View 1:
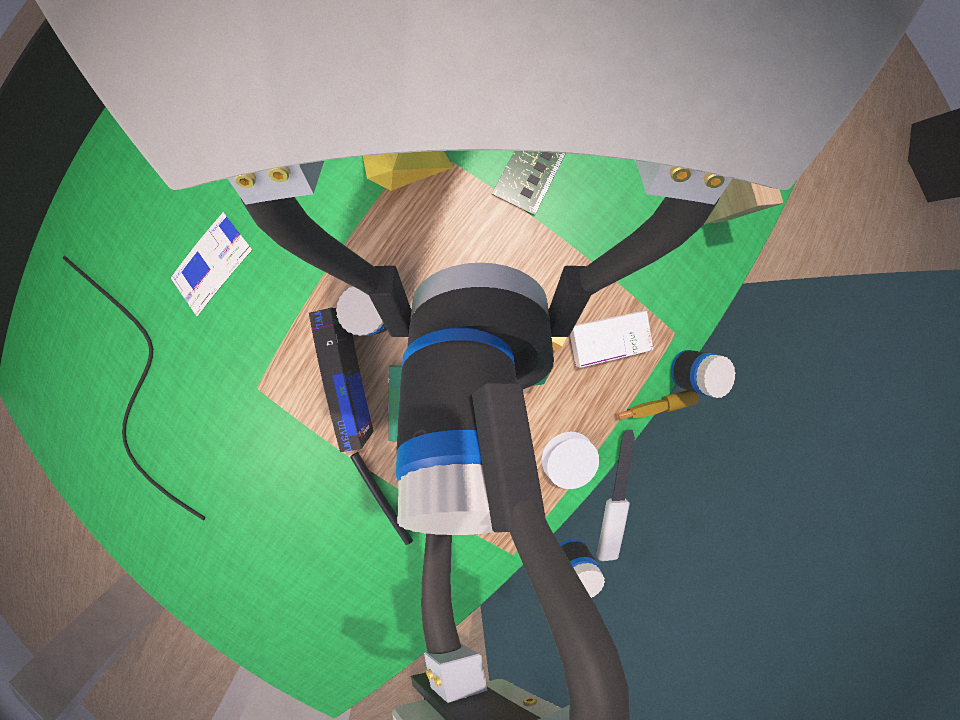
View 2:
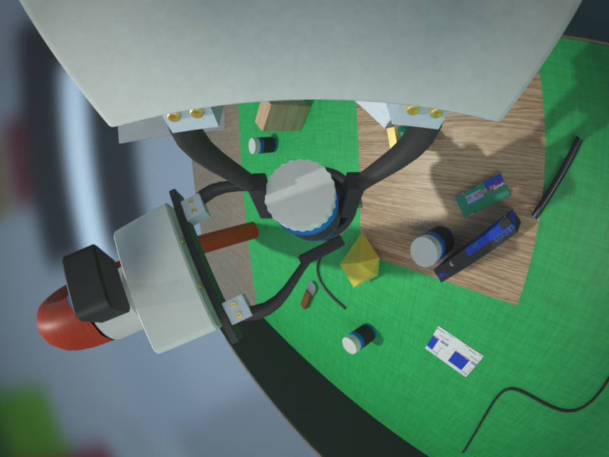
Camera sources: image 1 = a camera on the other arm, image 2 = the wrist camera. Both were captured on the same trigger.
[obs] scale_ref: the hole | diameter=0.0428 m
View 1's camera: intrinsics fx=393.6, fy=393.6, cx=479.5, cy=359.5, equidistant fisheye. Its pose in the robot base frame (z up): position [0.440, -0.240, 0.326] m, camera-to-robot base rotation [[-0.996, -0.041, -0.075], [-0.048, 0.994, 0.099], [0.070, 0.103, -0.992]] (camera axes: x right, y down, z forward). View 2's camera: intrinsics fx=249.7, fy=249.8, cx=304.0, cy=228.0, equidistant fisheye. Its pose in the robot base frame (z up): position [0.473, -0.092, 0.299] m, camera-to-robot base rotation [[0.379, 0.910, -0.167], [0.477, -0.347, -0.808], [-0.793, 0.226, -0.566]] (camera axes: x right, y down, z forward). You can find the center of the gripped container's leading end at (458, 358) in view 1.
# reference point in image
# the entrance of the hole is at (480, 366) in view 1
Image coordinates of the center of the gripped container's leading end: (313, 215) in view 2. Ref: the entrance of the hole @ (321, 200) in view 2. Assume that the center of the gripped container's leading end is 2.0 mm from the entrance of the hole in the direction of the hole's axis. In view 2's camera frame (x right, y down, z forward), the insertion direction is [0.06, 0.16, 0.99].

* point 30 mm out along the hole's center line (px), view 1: (480, 446)
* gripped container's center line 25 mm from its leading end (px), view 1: (459, 425)
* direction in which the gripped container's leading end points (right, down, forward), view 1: [-0.05, -0.82, 0.57]
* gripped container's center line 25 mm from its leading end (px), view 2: (308, 206)
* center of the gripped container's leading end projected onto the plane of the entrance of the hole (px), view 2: (313, 215)
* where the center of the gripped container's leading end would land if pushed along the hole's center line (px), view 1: (458, 353)
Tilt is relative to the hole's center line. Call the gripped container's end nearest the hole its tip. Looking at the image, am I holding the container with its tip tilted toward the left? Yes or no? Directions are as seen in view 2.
No
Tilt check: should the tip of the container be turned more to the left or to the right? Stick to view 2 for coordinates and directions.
left
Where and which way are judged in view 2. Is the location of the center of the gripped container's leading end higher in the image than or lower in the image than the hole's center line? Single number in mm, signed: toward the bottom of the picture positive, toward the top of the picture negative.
11
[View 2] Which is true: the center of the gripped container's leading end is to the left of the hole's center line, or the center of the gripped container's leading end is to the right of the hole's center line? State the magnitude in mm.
5 mm left
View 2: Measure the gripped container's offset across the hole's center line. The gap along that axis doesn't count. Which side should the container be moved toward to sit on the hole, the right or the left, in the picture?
right
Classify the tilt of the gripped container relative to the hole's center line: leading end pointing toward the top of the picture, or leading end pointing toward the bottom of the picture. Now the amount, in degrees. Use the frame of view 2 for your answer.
0 degrees
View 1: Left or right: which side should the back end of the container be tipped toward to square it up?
Left
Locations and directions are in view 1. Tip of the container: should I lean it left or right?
Right.
